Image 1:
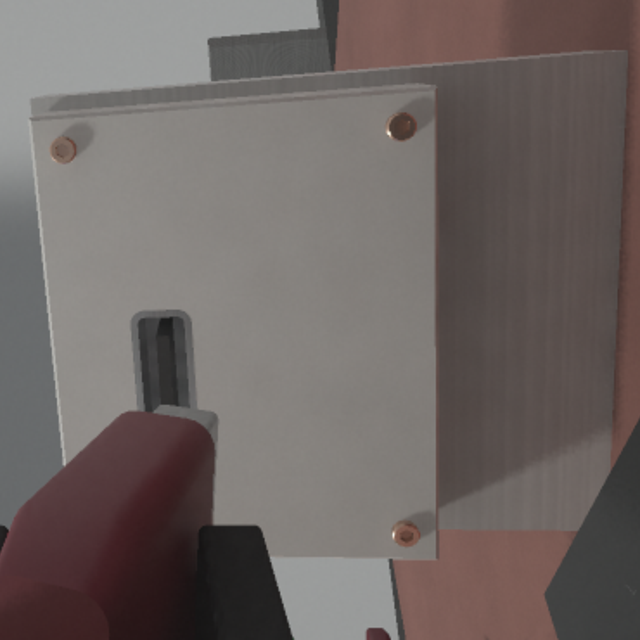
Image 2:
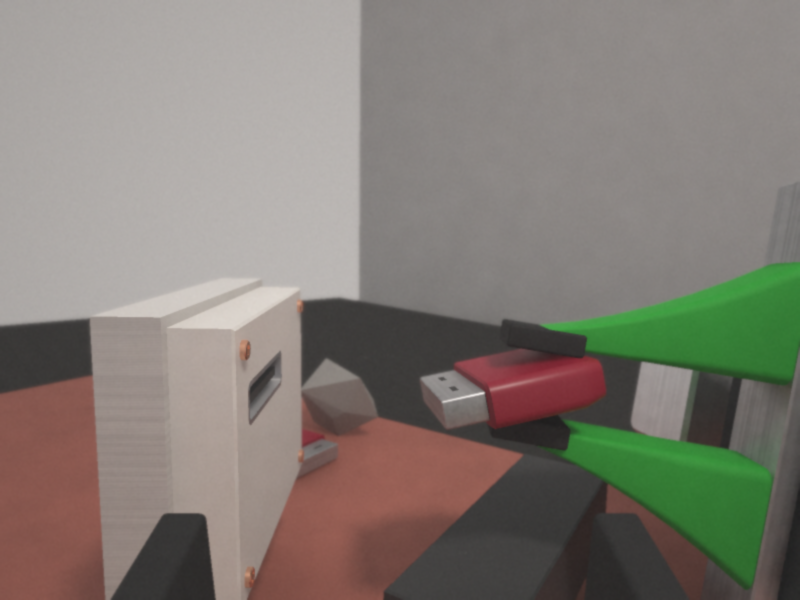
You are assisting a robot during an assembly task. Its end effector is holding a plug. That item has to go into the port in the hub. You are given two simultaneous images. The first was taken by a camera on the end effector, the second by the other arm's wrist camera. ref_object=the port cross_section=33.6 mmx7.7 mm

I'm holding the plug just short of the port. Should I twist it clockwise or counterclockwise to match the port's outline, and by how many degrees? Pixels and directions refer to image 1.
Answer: Counterclockwise, 5 degrees.
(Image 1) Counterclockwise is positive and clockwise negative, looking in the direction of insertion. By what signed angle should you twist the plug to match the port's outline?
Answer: +5°
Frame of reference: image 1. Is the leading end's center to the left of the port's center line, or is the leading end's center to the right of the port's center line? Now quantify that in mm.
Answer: 4 mm right
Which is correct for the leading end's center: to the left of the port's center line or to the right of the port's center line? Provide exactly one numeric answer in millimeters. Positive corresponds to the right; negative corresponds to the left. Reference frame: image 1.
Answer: 4
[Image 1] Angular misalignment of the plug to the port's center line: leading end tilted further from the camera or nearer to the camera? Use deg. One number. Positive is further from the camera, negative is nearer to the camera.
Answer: 6
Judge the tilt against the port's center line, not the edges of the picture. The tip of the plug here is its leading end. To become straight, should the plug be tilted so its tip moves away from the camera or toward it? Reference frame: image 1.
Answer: It should be tilted so its tip moves toward the camera.
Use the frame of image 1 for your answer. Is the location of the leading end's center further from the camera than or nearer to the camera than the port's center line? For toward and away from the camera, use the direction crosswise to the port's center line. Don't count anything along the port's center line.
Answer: Nearer
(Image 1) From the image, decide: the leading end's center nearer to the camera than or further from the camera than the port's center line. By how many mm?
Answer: 4 mm nearer
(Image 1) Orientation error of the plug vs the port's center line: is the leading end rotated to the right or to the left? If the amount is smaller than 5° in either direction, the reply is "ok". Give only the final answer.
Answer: Right
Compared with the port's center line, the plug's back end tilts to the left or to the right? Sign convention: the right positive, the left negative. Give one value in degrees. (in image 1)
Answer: -12
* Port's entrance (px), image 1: [167, 412]
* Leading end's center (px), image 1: [181, 545]
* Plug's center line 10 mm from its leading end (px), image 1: [157, 589]
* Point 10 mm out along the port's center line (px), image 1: [162, 440]
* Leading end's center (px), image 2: [431, 401]
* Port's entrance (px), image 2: [266, 383]
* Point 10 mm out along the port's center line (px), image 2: [306, 384]
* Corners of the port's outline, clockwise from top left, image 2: [280, 354], [280, 380], [249, 421], [249, 387]
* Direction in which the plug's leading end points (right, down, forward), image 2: [-0.97, 0.19, -0.11]
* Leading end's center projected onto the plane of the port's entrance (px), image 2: [269, 399]
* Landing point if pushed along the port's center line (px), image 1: [195, 397]
